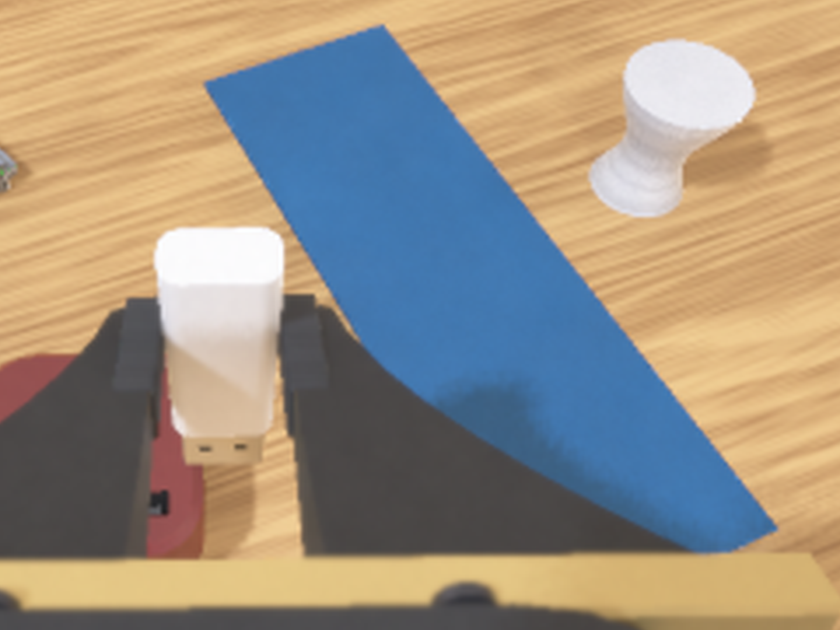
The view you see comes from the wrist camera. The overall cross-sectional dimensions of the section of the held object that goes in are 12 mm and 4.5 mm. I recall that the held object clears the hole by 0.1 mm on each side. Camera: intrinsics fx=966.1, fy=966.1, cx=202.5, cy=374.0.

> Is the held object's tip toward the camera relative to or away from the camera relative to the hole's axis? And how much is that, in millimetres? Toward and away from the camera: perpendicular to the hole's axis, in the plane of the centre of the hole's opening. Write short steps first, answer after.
Tip at (223, 451), hole at (134, 504)
Gap along the axis ≈ 21.6 mm
Pushed straight in, it lands at (223, 505)
Its miss has a component of 12.3 px toward the camera
Scale that way ≈ 5.34 px/mm
Offset = 12.3 / 5.34 = 2.3 mm
Answer: 2.3 mm toward
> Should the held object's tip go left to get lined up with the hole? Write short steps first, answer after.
Tip at (223, 451), hole at (134, 504)
Gap along the axis ≈ 21.6 mm
Pushed straight in, it lands at (223, 505)
Its miss has a component of 89.0 px right
Scale that way ≈ 5.75 px/mm
Offset = 89.0 / 5.75 = 15.5 mm
Answer: Yes
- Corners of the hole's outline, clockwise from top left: (99, 492), (169, 490), (169, 516), (98, 518)
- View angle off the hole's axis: 23°
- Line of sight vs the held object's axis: 26°
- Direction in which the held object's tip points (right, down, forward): [0.02, 0.51, 0.86]
